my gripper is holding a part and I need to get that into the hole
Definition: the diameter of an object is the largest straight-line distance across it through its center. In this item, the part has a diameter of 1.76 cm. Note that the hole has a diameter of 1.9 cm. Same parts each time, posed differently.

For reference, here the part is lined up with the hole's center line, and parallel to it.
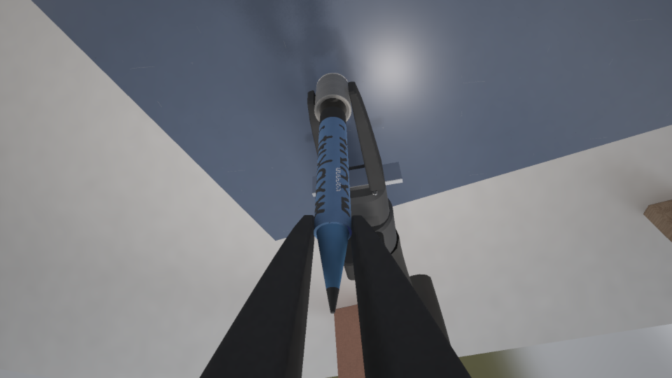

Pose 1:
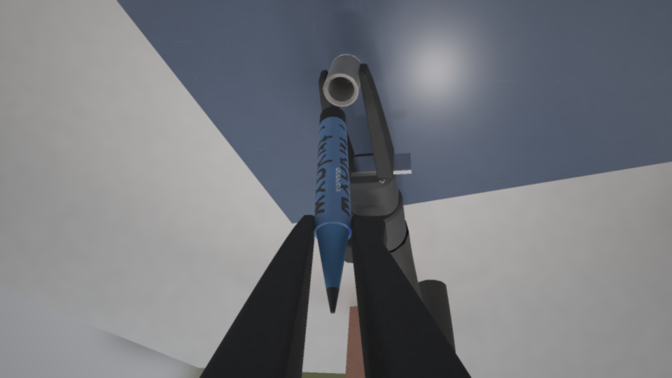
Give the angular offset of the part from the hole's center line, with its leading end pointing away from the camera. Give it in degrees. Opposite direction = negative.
3
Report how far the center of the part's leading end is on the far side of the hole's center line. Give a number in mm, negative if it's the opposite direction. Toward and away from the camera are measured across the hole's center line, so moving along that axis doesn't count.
7.0
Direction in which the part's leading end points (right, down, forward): [0.01, -0.73, 0.68]
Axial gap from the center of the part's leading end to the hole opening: 23.2 mm

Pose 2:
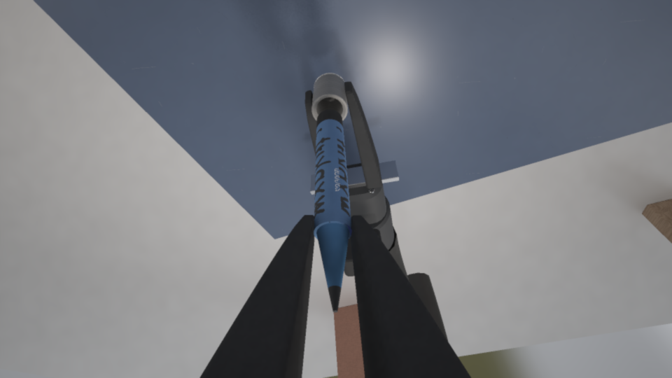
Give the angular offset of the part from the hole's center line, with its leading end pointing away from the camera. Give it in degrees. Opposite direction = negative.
1
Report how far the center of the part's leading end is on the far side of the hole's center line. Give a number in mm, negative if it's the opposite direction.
-0.2
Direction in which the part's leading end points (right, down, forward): [-0.01, -0.72, 0.70]
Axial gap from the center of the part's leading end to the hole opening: 11.8 mm

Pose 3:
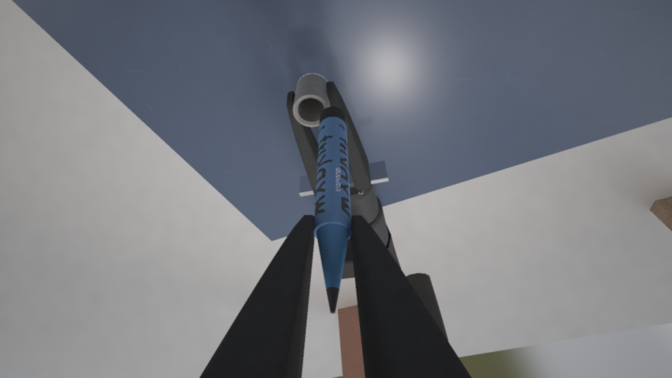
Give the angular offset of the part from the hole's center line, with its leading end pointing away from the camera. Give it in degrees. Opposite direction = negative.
0
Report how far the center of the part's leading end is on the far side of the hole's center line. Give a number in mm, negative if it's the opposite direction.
-1.8
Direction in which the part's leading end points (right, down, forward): [0.01, -0.73, 0.68]
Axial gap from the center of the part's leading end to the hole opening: 7.9 mm
